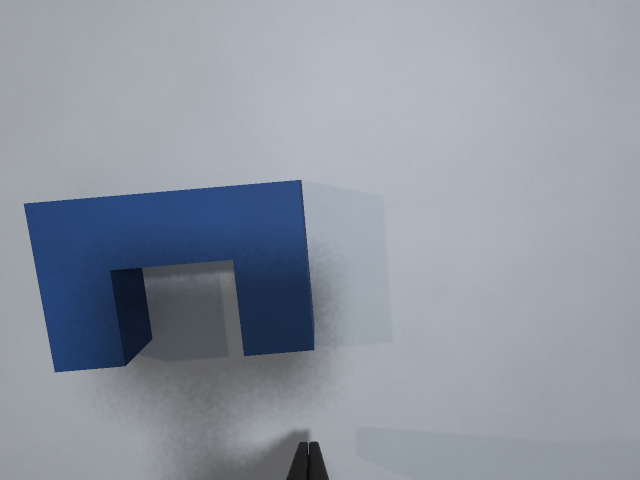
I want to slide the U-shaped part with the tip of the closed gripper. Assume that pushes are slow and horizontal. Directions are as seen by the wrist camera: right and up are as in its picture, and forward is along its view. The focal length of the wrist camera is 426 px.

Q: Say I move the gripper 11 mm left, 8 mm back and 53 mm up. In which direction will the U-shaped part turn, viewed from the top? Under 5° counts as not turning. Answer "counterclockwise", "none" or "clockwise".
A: counterclockwise

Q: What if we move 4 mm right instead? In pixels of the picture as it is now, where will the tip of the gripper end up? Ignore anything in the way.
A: [322, 456]
